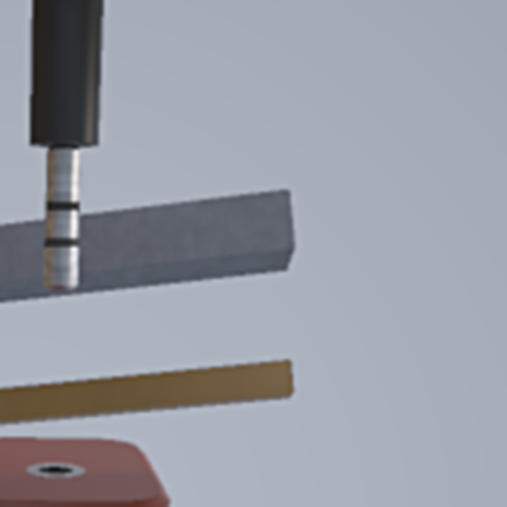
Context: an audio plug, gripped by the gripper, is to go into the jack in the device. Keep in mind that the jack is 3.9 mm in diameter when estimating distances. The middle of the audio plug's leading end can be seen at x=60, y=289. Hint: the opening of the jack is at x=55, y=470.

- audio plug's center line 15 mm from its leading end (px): x=64, y=134
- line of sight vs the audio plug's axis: 87.1 deg
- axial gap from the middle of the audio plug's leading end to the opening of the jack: 19 mm
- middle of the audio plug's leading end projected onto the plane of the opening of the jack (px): x=55, y=470
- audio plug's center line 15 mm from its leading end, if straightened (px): x=64, y=134
